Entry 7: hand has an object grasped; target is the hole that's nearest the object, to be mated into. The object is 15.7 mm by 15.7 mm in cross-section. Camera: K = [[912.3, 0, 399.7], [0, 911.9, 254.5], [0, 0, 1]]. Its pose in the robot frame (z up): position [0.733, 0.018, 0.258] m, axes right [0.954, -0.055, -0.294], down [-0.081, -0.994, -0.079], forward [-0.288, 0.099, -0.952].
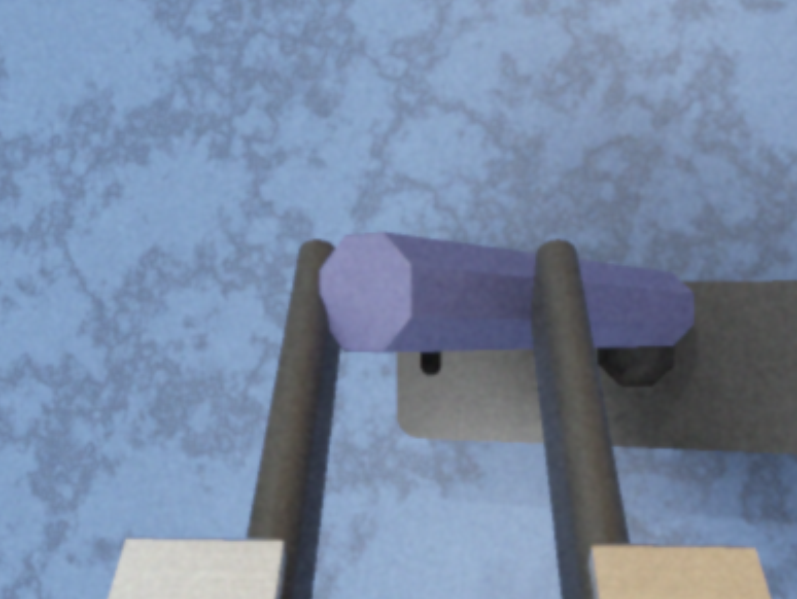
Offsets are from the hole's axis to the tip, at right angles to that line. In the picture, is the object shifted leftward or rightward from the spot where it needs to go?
It's shifted rightward.

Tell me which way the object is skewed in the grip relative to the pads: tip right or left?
right

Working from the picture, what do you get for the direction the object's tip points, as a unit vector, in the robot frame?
[0.36, -0.02, -0.93]

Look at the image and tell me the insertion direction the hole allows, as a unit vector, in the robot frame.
[0.00, 0.00, -1.00]

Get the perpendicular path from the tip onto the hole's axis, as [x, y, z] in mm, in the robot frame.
[-6.2, -8.5, 0.0]

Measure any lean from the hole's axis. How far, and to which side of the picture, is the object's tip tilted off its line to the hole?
21° to the right

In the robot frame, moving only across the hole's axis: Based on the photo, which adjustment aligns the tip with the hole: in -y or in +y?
-y

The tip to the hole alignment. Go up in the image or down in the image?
down

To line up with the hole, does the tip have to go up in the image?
no

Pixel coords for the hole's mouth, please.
(635, 348)

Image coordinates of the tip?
(658, 308)

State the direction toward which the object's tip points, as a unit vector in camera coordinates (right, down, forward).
[0.62, 0.07, 0.79]

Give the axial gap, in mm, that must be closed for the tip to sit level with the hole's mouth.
Hard to tell when looking along the axis: roughly 0 to 18 mm. A side view would settle it.

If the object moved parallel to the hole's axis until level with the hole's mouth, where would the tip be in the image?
(660, 310)

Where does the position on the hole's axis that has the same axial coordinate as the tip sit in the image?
(632, 349)

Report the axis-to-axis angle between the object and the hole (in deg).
21
